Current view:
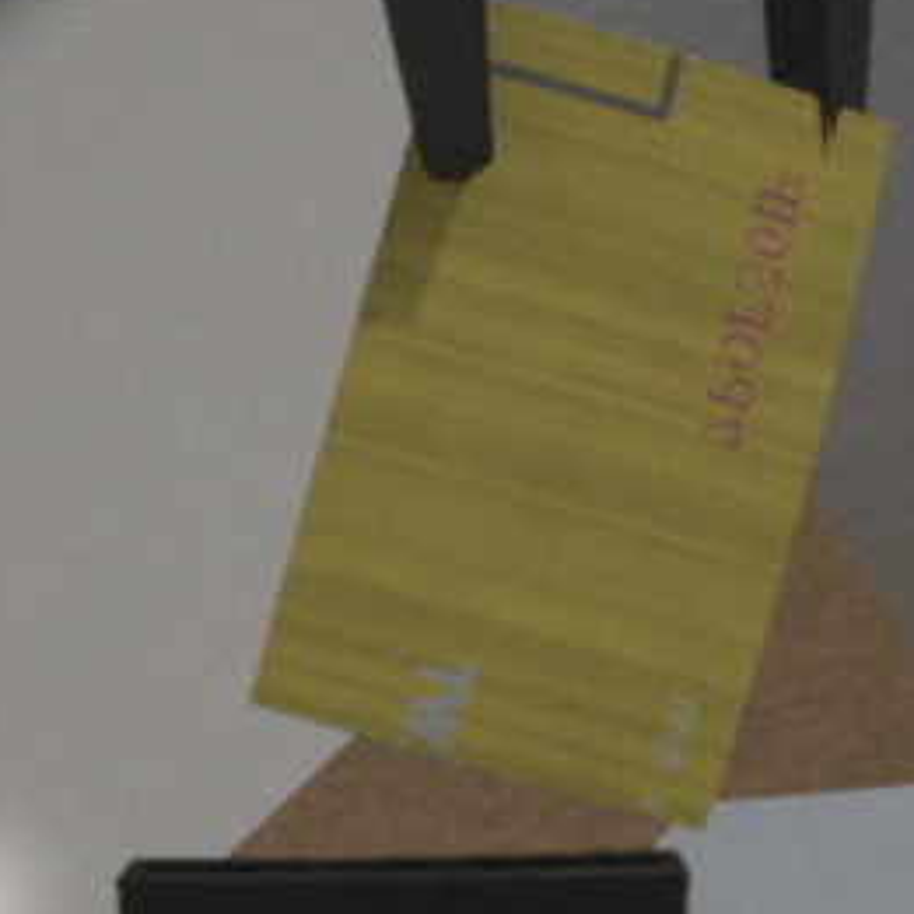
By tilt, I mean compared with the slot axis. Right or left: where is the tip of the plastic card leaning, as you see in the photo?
left
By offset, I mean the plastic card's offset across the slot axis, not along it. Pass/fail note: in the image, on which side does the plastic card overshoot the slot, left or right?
Right
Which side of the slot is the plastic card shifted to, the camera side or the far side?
The far side, 9.5 mm.
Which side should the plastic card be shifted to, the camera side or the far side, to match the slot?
The camera side, 9.5 mm.
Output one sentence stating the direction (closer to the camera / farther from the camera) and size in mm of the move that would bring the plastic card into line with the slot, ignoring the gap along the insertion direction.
Move it 9.5 mm closer to the camera.
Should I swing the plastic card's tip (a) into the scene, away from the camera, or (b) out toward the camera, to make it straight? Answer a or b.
a
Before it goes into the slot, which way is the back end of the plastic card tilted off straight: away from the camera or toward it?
The back end is tilted 3° away from the camera.
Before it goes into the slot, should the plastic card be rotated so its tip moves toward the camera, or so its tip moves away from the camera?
It should be rotated so its tip moves away from the camera.
